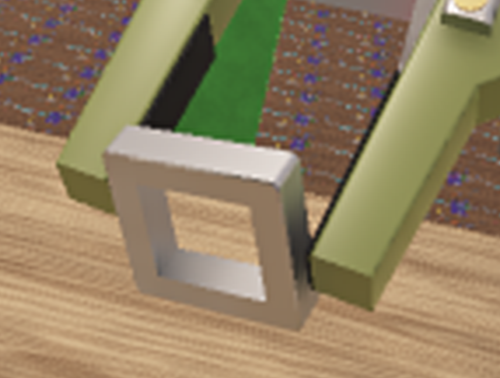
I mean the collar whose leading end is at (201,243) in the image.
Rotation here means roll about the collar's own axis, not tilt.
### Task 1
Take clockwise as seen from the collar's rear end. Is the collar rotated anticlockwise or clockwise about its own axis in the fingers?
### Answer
clockwise
